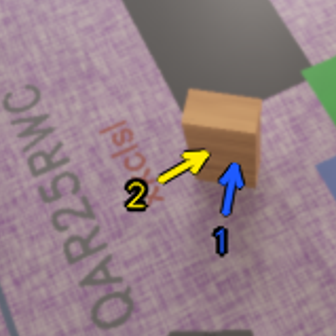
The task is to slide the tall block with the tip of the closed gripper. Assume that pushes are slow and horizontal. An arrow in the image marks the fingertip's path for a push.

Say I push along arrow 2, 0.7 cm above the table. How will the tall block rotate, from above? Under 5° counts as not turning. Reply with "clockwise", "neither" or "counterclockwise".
clockwise

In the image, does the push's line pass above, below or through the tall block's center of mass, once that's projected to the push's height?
Above it

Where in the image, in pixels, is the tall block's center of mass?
(225, 143)

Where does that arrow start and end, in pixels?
From (161, 179) to (204, 154)
